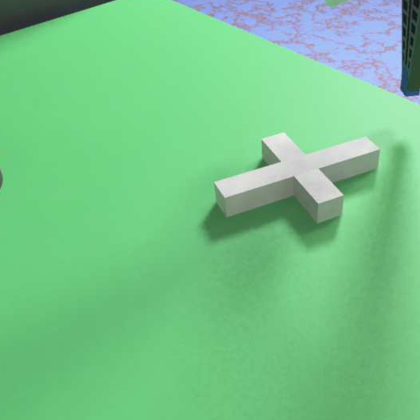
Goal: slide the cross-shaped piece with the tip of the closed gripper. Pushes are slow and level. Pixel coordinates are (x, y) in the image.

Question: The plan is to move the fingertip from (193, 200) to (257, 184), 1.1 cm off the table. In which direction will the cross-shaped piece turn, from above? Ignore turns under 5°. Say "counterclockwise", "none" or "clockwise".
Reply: none

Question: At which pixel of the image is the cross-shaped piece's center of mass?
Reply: (299, 174)
